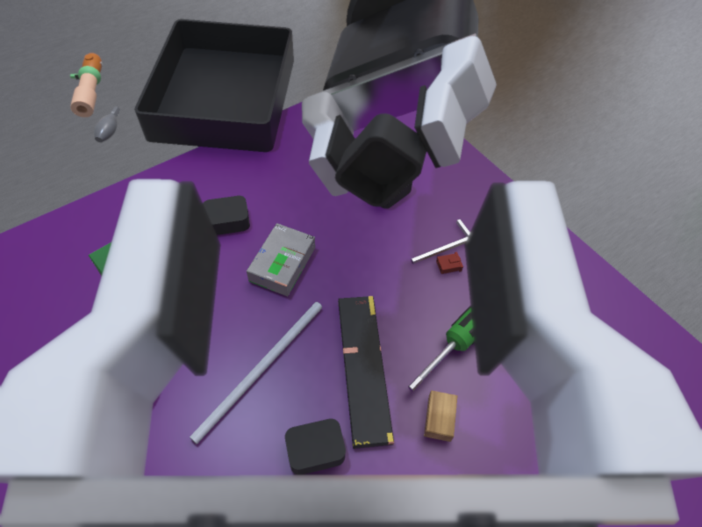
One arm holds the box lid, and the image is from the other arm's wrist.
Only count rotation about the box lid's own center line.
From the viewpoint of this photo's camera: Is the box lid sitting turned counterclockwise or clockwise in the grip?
Counterclockwise
